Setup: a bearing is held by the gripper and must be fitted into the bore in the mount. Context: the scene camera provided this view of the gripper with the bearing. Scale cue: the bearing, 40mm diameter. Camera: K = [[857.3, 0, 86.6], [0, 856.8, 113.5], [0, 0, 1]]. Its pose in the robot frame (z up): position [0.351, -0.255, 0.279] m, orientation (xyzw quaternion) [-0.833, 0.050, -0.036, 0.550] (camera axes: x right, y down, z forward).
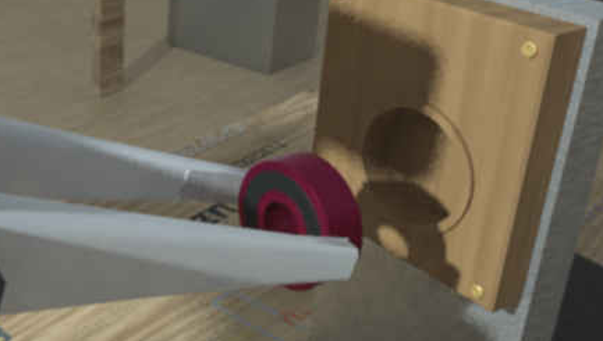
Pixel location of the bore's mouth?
(409, 167)
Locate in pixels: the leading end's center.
(312, 215)
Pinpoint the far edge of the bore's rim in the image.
(367, 181)
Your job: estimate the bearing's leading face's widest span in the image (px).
133
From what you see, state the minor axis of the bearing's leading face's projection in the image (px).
86
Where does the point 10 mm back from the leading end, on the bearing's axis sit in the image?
(287, 223)
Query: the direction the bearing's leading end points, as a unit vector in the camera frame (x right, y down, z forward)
[0.86, -0.19, 0.47]
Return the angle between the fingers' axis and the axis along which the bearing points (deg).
18
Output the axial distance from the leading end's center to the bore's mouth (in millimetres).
45.9
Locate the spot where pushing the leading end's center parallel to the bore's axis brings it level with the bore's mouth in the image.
(415, 180)
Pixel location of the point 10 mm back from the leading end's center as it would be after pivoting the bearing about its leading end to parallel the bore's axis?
(287, 223)
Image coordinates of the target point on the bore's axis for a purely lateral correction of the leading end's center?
(306, 200)
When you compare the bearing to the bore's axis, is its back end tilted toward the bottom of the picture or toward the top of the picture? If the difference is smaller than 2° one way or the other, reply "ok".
ok
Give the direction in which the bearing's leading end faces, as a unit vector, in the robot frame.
[0.92, 0.39, 0.00]
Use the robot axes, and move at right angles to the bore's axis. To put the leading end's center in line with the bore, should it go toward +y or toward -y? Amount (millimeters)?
3.1 mm +y
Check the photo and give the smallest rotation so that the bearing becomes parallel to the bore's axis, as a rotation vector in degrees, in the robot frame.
[0, 0, 0]
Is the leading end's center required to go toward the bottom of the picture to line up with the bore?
No
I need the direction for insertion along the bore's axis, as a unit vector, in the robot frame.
[0.92, 0.39, 0.00]
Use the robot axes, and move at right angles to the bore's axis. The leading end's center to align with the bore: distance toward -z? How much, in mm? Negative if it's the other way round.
-3.5
